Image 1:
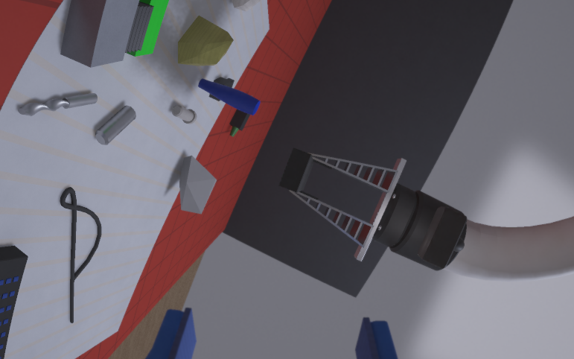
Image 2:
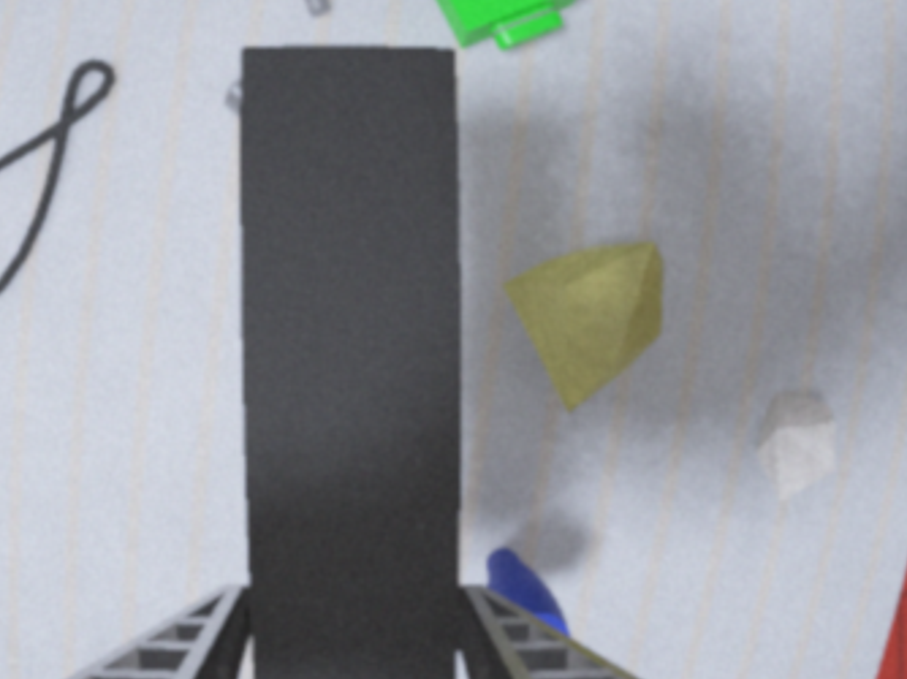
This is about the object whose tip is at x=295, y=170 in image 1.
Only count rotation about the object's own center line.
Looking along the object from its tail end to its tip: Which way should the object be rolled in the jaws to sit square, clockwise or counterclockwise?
Counterclockwise
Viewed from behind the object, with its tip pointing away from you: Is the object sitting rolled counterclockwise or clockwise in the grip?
Clockwise
